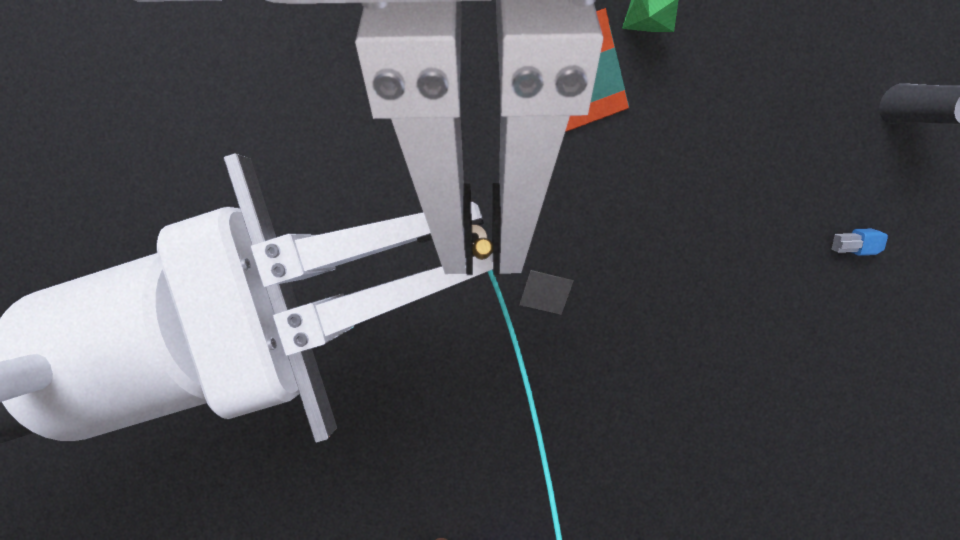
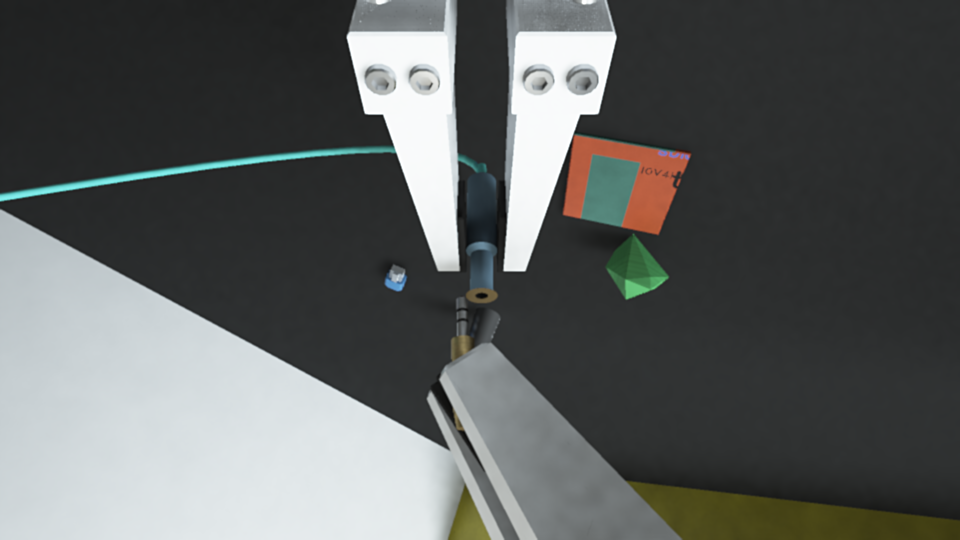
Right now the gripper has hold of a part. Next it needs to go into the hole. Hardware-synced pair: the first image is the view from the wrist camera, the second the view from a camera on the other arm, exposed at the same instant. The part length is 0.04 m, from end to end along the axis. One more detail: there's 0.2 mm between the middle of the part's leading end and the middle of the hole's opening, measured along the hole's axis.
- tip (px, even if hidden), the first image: x=481, y=251
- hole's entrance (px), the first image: x=473, y=237
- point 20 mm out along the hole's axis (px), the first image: x=472, y=236
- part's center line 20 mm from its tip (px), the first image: x=482, y=249
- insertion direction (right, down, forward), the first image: [0.00, -0.03, 1.00]
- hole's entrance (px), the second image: x=481, y=295
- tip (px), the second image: x=462, y=297
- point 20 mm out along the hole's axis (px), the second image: x=481, y=356
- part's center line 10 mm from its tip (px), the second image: x=462, y=327
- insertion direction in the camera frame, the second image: [0.00, -0.85, 0.53]
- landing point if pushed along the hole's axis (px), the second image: x=462, y=297
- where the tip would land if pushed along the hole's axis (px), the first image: x=481, y=251
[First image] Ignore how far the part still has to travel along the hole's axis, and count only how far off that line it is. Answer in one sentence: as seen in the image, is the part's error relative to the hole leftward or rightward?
Its error is rightward.
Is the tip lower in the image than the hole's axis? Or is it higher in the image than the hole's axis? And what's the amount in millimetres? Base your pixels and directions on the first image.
5.6 mm lower
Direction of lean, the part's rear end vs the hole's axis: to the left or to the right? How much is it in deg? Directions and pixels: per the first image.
1° right
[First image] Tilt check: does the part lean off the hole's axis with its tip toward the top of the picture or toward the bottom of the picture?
down
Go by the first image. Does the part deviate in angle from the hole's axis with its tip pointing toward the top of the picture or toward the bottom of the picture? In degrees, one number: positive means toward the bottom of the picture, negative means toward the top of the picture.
3
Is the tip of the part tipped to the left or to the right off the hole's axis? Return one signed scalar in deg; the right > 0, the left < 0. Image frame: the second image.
-2
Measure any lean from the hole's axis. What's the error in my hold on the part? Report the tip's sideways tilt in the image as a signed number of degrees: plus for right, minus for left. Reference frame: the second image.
-2°
